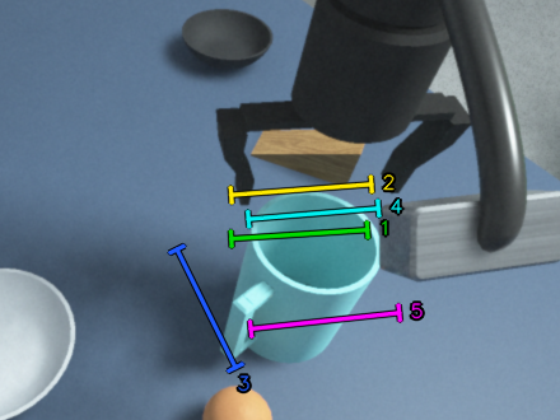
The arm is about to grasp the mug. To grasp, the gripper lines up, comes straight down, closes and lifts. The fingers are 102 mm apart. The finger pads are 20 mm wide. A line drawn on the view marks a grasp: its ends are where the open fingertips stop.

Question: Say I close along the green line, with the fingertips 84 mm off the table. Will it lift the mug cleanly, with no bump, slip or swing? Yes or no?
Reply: Yes
